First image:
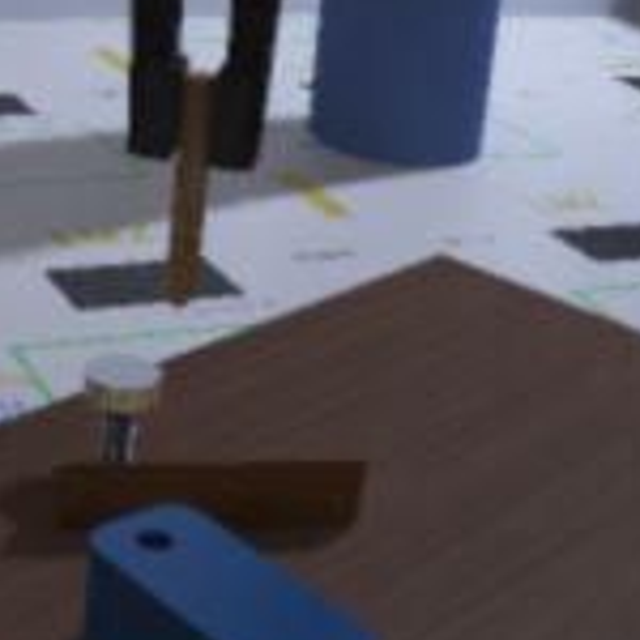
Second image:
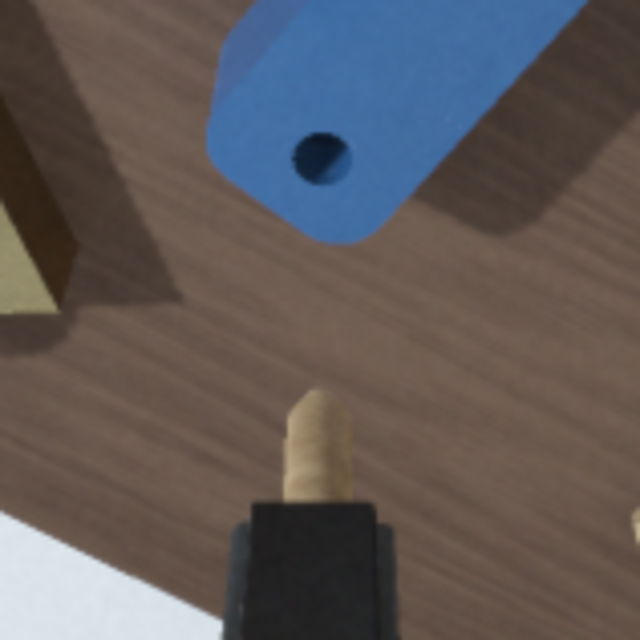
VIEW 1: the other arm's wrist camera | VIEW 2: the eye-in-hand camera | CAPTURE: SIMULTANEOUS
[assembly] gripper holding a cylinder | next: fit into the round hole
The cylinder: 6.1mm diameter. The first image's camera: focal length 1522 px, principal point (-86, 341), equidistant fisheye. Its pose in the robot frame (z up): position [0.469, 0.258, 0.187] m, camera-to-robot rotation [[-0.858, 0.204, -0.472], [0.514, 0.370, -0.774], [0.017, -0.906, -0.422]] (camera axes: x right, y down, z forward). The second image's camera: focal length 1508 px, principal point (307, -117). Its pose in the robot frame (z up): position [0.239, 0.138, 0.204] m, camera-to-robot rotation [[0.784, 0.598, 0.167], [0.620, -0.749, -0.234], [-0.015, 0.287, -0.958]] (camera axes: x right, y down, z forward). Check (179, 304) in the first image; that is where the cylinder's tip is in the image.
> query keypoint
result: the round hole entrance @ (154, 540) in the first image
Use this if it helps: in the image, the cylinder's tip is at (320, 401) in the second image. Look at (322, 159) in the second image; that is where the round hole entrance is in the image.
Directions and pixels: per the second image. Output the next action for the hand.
It's lined up and straight, so slide it straight in.
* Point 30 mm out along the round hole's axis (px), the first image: (169, 406)
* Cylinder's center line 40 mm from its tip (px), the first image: (199, 94)
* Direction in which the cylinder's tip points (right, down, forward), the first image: [-0.03, 0.91, 0.42]
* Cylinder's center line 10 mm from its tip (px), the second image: (318, 468)
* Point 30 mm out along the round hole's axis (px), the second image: (320, 283)
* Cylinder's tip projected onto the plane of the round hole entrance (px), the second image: (322, 159)
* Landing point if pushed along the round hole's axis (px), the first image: (154, 540)
